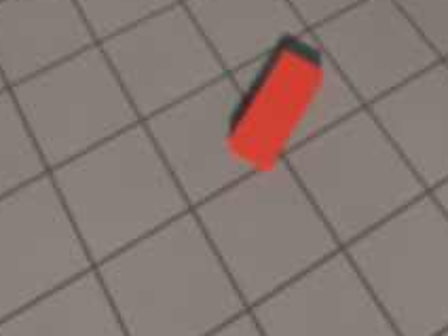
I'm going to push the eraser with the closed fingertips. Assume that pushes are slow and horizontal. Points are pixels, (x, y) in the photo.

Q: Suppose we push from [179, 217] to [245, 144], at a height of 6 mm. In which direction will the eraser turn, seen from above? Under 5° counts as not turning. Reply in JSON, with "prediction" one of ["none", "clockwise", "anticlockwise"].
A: {"prediction": "none"}
